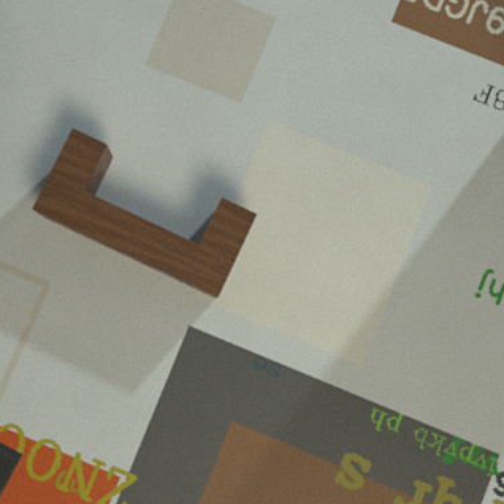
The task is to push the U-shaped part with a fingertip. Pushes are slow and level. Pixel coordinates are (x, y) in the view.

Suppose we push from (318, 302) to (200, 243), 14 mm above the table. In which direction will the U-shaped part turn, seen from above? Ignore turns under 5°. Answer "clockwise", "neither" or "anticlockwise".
neither
